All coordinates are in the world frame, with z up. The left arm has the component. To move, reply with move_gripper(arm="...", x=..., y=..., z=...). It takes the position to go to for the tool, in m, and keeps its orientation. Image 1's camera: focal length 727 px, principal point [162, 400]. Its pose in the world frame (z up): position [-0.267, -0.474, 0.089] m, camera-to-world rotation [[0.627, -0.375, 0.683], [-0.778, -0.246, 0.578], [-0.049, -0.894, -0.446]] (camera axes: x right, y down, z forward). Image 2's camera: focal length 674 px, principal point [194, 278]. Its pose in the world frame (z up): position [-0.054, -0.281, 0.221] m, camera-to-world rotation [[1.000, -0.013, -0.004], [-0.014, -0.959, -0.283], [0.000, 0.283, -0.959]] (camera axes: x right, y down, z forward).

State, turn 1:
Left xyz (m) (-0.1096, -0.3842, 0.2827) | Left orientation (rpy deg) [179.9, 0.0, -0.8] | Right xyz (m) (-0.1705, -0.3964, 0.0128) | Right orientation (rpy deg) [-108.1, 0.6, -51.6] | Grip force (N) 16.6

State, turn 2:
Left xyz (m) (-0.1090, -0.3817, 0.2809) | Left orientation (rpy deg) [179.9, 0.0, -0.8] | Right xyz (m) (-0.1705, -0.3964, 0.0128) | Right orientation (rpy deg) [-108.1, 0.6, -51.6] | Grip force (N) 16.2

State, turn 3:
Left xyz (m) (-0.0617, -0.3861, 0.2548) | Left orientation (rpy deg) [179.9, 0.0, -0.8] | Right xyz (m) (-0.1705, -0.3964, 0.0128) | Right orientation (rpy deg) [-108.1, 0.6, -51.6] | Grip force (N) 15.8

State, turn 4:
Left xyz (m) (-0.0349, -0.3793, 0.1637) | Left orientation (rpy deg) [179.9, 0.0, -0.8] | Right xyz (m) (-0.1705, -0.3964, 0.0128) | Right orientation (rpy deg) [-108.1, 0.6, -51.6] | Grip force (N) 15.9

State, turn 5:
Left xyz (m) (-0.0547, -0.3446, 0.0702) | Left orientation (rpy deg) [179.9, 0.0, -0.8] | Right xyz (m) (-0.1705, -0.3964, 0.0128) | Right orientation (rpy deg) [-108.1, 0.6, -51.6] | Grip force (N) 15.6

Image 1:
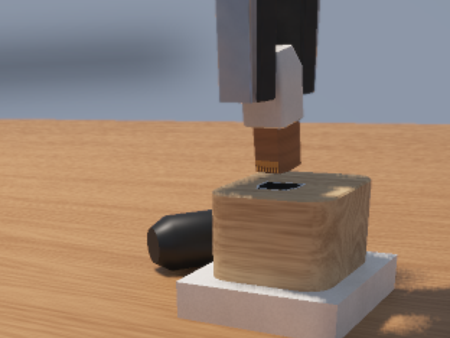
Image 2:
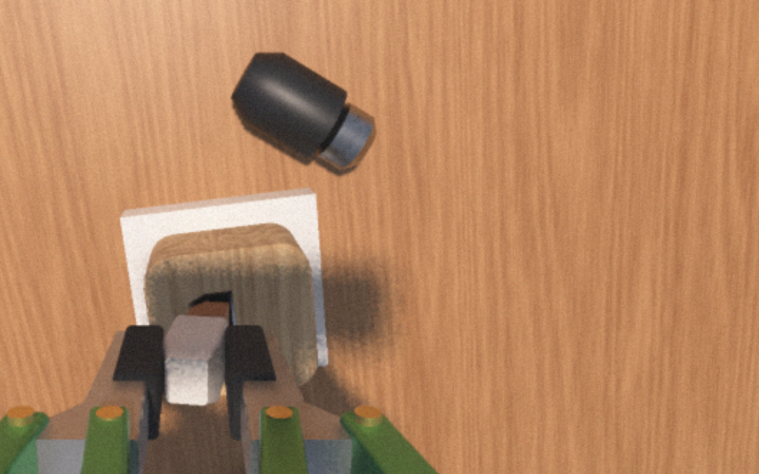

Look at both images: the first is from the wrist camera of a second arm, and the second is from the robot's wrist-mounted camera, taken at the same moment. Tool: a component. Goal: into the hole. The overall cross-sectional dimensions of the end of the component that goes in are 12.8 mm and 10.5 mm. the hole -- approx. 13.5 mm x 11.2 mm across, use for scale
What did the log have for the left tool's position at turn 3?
(-0.0617, -0.3861, 0.2548)
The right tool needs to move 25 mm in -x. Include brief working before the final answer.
Now at (-0.1705, -0.3964, 0.0128)
Move by (-0.0250, 0.0000, 0.0000)
x: -0.1705 - 0.0250 = -0.1955
y: -0.3964 + 0.0000 = -0.3964
z: 0.0128 + 0.0000 = 0.0128
Final answer: move_gripper(arm="right", x=-0.1955, y=-0.3964, z=0.0128)
